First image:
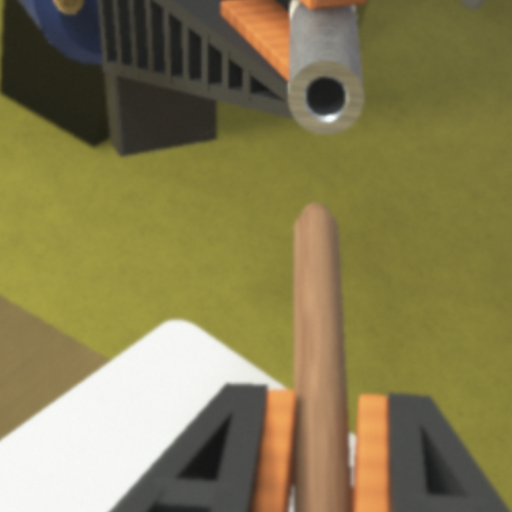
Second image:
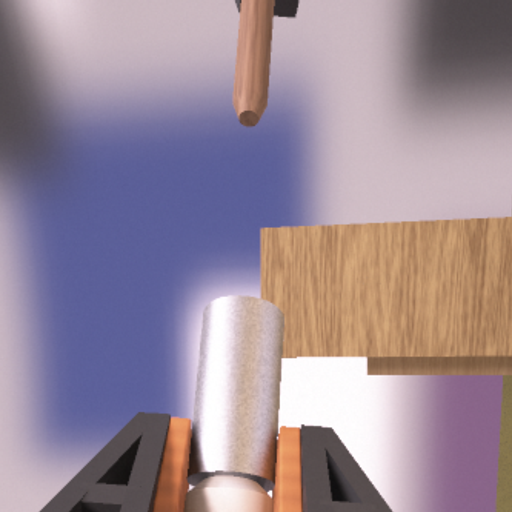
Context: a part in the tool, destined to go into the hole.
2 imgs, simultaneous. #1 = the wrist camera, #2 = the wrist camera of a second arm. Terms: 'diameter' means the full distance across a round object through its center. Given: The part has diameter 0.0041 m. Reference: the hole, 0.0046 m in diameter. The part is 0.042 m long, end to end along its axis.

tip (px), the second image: [248, 118]
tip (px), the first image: [316, 213]
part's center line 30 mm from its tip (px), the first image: [321, 454]
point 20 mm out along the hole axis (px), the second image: [255, 163]

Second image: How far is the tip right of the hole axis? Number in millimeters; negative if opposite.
-1
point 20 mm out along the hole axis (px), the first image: [329, 197]
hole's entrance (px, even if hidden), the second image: [243, 318]
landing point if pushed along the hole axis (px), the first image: [313, 87]

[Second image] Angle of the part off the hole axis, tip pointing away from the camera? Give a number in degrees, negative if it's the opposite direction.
0
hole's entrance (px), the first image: [326, 98]
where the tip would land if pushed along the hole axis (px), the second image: [233, 309]

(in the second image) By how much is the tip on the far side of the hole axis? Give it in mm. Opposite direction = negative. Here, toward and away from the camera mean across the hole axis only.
-2

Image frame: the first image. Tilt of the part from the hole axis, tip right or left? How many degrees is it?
0°
